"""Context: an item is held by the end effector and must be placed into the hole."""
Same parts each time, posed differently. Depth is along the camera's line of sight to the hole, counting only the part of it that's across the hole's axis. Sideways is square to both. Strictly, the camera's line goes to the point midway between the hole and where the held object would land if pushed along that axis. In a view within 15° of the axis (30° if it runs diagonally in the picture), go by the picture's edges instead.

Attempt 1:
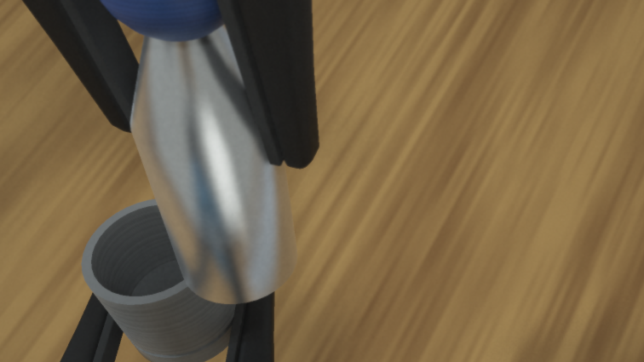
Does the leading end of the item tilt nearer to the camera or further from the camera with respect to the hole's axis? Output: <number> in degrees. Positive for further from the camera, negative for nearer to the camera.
-4
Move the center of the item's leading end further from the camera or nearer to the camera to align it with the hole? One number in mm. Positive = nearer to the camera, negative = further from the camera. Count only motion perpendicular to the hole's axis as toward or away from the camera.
-11.9
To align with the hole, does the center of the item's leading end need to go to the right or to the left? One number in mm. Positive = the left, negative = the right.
12.0

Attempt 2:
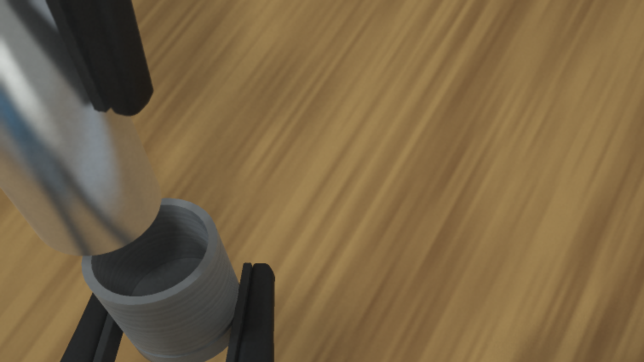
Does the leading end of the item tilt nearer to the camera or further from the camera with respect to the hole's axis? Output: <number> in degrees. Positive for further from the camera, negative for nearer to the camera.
7
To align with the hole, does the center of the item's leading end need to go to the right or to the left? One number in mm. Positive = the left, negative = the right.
-3.4

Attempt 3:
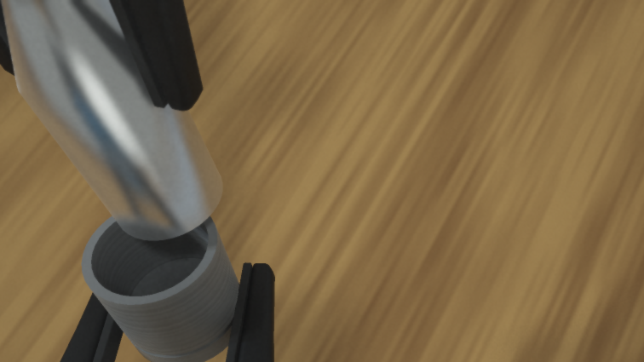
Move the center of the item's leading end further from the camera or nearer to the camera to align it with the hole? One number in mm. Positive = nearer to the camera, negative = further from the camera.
4.7
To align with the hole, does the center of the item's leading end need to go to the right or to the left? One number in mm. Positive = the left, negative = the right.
6.5

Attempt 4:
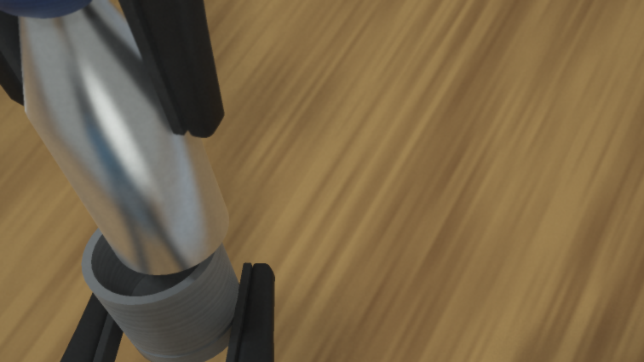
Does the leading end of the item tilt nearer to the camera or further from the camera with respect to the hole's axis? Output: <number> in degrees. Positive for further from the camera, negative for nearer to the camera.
-1
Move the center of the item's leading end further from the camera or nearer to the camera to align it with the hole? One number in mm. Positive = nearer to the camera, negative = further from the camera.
-3.0
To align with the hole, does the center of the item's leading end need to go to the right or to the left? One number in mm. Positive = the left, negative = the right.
4.4

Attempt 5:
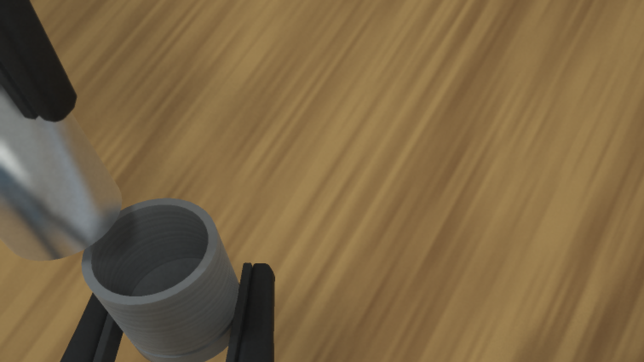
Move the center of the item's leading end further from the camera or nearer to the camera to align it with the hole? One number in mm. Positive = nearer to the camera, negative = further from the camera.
8.5
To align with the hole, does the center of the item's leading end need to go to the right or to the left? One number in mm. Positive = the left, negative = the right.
-8.4

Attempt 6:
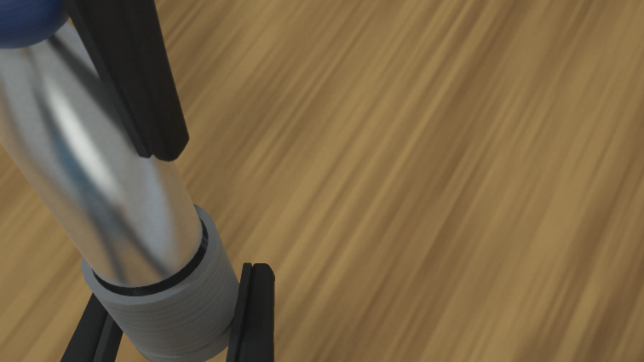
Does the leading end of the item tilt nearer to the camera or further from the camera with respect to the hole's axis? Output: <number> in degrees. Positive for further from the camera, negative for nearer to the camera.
0
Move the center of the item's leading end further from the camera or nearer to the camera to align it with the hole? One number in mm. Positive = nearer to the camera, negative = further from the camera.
0.0
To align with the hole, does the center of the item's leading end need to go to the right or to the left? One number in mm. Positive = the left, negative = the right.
0.0

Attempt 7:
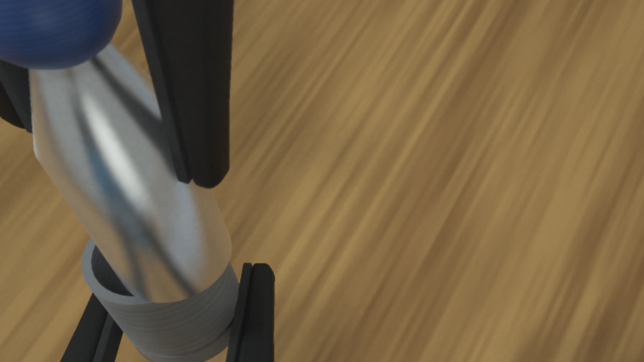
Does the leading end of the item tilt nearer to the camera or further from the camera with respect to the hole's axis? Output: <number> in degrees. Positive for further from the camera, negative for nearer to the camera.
0
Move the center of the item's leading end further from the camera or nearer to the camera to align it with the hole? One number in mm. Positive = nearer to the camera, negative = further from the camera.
-4.7
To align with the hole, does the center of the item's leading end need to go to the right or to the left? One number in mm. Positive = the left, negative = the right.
3.0

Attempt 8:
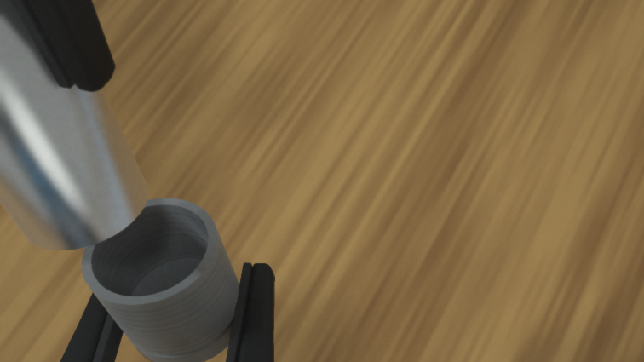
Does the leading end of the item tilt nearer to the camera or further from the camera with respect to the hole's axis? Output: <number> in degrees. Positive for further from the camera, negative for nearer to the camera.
-6
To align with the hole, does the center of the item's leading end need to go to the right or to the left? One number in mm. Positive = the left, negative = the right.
-4.9
